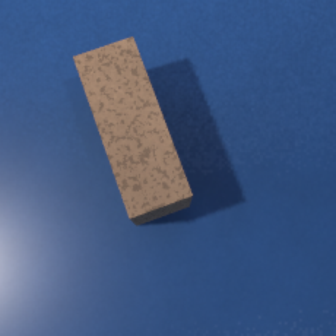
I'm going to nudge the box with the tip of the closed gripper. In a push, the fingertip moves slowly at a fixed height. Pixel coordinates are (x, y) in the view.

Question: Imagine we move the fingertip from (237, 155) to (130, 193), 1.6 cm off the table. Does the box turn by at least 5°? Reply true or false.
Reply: true
